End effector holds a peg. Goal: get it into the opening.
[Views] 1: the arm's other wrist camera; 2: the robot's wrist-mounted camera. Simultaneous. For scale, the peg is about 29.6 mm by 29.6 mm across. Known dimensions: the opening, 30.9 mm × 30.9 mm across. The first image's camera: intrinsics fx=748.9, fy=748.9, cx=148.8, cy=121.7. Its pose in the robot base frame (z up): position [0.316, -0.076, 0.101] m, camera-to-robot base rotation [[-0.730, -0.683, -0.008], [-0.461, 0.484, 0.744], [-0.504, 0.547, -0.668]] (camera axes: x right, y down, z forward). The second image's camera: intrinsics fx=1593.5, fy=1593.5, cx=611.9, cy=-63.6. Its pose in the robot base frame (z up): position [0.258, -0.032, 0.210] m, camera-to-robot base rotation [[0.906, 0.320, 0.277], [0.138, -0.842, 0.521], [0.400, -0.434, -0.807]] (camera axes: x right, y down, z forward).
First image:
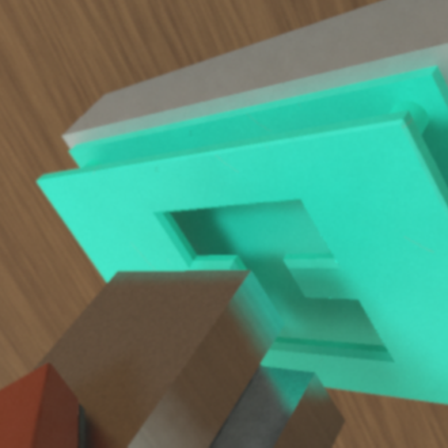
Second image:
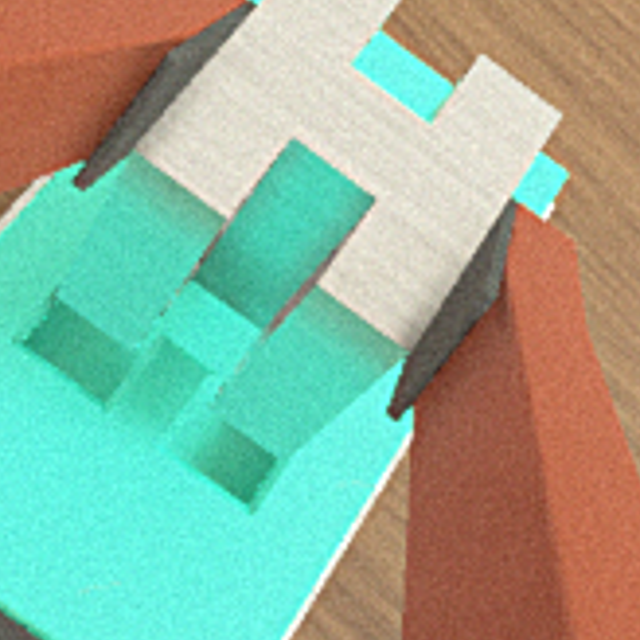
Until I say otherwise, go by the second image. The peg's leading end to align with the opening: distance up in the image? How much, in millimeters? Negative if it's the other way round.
-0.6
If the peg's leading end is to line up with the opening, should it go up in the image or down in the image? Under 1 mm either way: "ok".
ok
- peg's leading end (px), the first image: (225, 341)
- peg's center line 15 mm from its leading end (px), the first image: (173, 417)
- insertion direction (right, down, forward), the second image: [-0.44, 0.49, 0.75]
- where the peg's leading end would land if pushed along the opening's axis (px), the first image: (264, 283)
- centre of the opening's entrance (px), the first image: (266, 282)
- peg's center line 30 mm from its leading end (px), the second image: (333, 167)
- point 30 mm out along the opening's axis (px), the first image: (168, 427)
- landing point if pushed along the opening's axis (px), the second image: (221, 309)
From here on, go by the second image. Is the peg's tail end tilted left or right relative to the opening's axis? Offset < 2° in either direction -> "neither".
neither
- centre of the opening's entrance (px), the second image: (219, 314)
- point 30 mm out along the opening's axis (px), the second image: (293, 222)
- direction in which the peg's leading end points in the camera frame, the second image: [-0.44, 0.49, 0.75]
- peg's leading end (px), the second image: (251, 271)
